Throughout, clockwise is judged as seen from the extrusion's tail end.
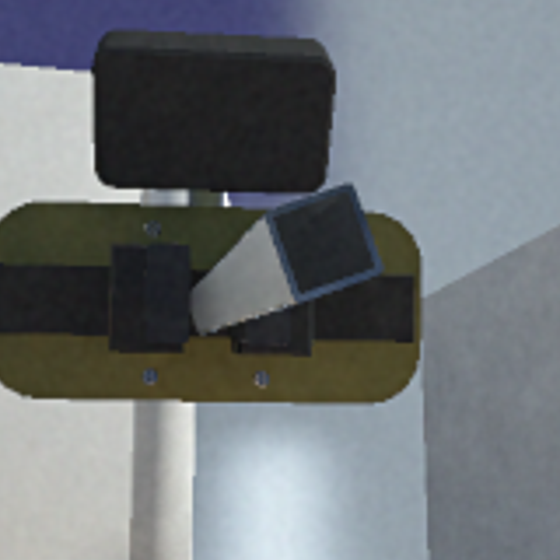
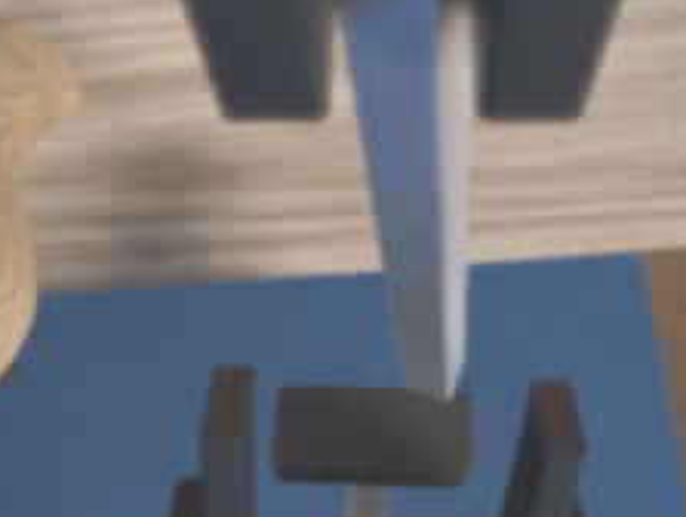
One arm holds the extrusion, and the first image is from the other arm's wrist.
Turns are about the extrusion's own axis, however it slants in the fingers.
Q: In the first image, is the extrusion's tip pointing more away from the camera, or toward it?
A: Toward
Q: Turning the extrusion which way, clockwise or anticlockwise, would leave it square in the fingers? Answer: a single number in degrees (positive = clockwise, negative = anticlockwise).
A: -21.0
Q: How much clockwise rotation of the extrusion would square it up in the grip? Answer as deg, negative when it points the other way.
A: -21.0
